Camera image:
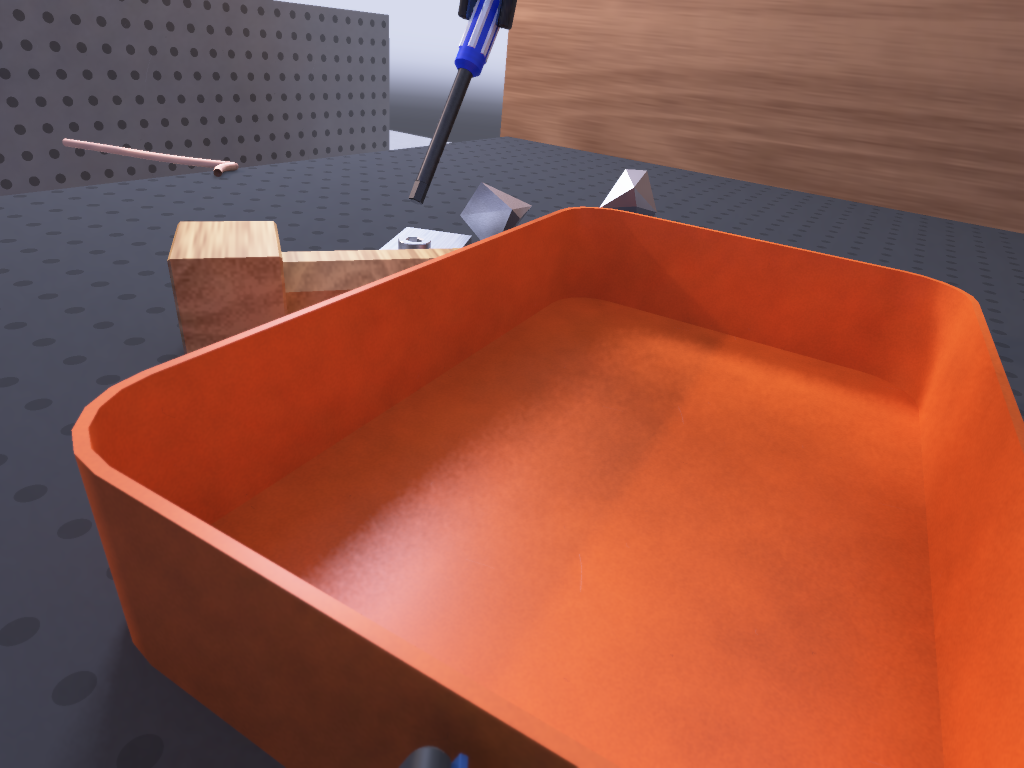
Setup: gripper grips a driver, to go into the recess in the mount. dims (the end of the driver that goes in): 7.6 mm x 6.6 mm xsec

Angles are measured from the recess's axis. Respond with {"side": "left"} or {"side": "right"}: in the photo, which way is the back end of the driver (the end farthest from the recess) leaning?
{"side": "right"}
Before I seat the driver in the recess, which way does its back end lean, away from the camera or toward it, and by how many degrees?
Away from the camera, by 29 degrees.
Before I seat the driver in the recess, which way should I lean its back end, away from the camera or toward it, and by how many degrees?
Toward the camera, by 29 degrees.
